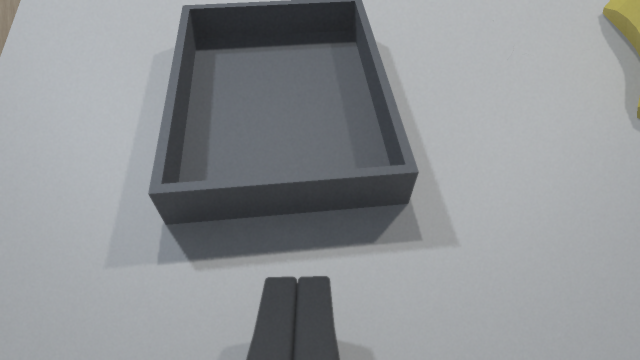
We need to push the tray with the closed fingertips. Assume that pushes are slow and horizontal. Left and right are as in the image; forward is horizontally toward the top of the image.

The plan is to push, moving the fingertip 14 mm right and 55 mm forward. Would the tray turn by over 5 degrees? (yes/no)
yes
